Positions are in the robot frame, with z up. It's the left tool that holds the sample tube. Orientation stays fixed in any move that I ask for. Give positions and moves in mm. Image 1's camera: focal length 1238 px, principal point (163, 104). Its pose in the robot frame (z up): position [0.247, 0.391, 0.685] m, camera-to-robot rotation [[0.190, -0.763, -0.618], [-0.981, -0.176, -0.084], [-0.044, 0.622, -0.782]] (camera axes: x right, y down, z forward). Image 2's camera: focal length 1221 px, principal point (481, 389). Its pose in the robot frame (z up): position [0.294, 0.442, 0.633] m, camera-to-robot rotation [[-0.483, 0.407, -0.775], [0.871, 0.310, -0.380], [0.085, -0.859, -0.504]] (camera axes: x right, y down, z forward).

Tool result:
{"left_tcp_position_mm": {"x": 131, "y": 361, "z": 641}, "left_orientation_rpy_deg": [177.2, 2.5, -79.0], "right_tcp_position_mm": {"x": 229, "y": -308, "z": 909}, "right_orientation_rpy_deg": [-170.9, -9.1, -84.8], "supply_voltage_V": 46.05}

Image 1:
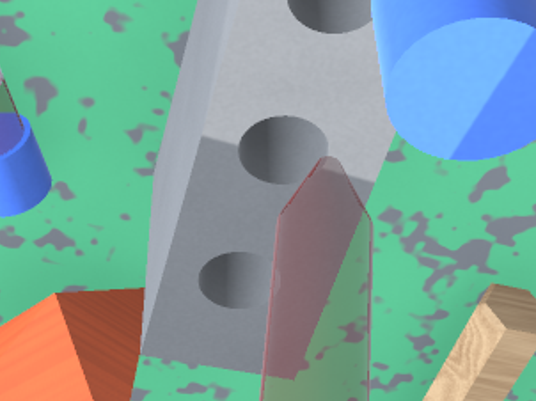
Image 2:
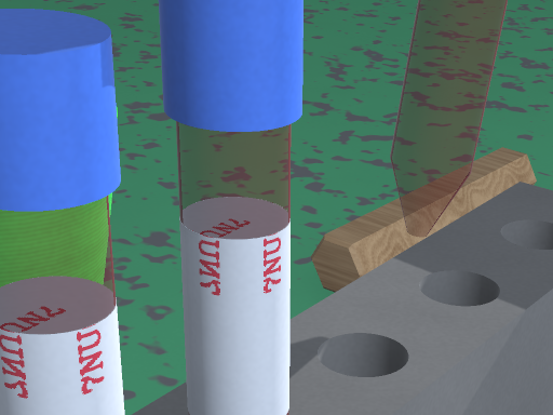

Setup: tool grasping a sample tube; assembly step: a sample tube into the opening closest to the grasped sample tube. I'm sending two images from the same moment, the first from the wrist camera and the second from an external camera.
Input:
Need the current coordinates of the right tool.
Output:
{"x": 229, "y": -308, "z": 909}
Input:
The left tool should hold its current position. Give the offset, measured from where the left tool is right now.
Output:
{"x": 0, "y": 0, "z": 0}
